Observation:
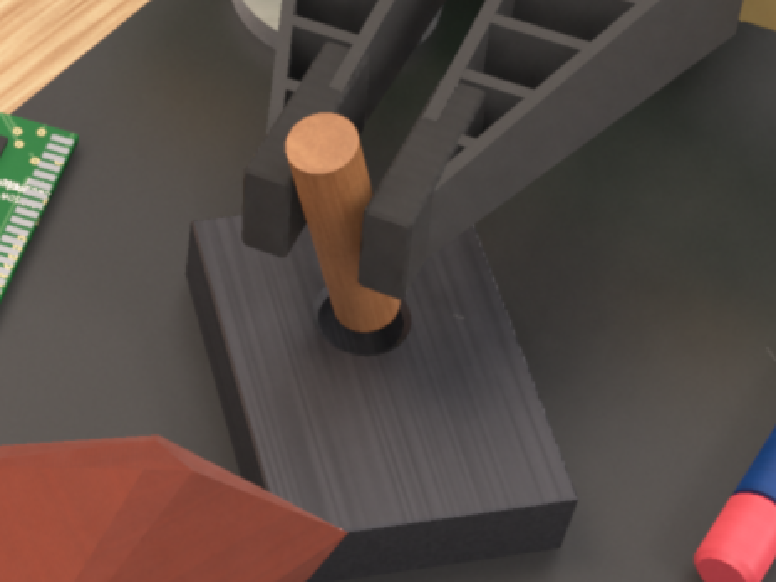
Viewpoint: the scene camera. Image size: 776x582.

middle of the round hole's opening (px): [361, 315]
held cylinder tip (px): [366, 303]
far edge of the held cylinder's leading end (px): [370, 274]
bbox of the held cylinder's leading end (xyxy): [333, 274, 399, 331]
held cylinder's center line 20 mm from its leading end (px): [345, 228]
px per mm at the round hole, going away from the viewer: 5.5
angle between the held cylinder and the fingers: 103.7°
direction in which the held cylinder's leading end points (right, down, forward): [0.27, 0.54, 0.80]
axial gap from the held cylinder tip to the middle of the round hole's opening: 3 mm
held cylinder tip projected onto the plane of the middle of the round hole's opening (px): [363, 316]
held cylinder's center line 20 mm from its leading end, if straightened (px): [384, 213]
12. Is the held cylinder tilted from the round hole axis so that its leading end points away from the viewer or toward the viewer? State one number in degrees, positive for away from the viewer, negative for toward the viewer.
9.6
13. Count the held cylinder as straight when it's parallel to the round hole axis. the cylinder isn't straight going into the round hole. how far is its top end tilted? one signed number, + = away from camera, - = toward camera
-9.6°
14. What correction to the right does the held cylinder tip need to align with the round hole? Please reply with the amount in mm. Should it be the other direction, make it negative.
0
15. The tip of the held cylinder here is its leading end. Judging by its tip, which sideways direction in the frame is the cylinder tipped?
Right
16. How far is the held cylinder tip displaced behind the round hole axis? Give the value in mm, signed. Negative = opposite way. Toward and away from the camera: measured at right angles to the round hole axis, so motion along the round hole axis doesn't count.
0
